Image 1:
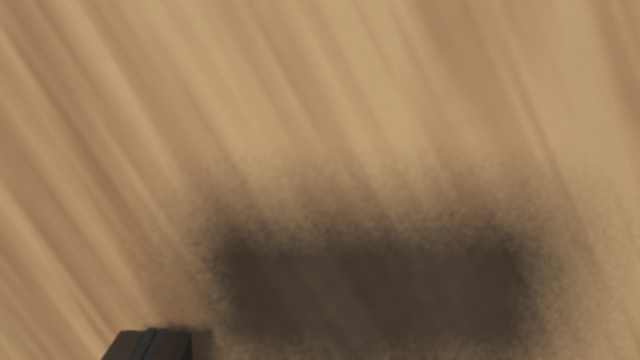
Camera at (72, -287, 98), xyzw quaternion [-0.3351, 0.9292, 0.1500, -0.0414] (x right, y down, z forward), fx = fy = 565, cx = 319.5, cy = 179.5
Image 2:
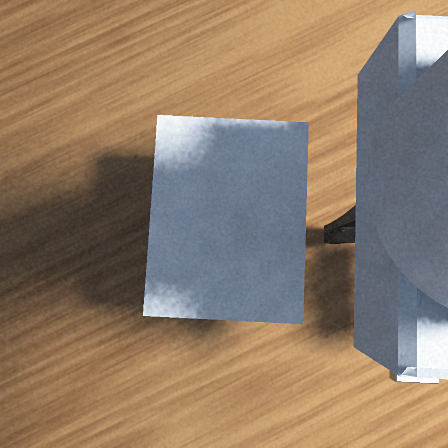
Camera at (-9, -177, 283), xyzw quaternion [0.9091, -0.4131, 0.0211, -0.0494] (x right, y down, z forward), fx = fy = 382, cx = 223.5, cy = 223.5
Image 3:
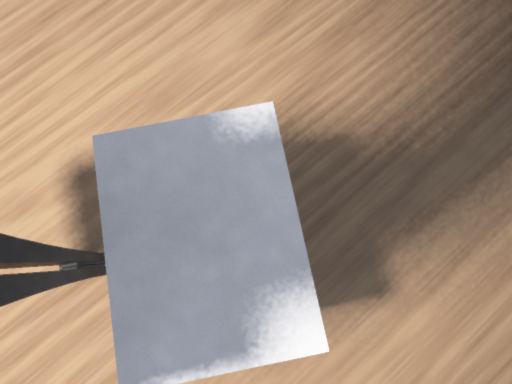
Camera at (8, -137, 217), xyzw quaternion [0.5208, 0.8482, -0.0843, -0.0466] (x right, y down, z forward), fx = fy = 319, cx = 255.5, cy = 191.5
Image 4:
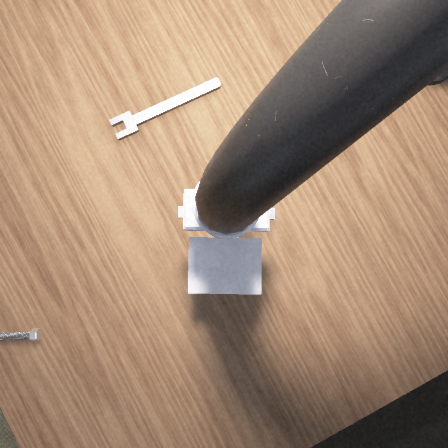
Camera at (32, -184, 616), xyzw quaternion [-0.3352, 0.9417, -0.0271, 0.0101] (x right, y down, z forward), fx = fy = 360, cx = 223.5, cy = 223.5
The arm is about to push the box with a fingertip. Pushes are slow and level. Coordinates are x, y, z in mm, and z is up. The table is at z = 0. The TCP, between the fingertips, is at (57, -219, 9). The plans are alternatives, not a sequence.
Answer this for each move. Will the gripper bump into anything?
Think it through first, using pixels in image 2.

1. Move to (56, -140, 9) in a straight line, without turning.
Path of the gripper's tip: (329, 235) to (244, 165)
Height above the table: 9 mm to 9 mm
After 33 mm, a finger hits the box at (307, 166).
Answer: Yes

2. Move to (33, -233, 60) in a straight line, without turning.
Path of the gripper's tip: (329, 235) to (346, 274)
Height above the table: 9 mm to 60 mm
Nothing is in the way.
Answer: No
